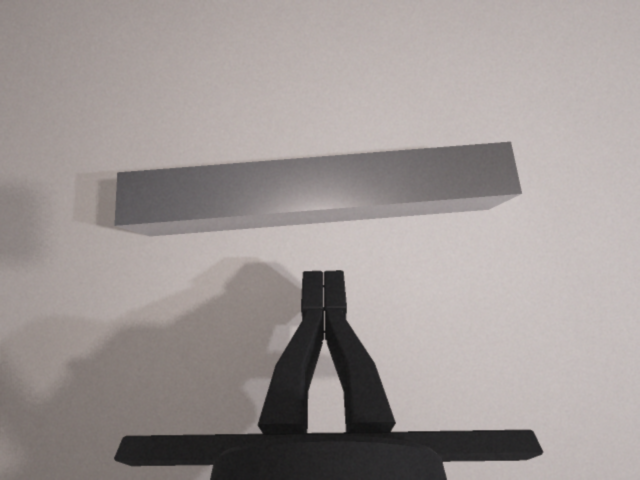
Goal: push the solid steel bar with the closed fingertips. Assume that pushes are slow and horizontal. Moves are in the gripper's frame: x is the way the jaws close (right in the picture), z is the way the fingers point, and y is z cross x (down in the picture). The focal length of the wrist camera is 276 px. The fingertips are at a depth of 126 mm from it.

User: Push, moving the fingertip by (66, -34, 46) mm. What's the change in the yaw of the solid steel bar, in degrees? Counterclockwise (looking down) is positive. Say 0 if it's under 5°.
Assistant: 11
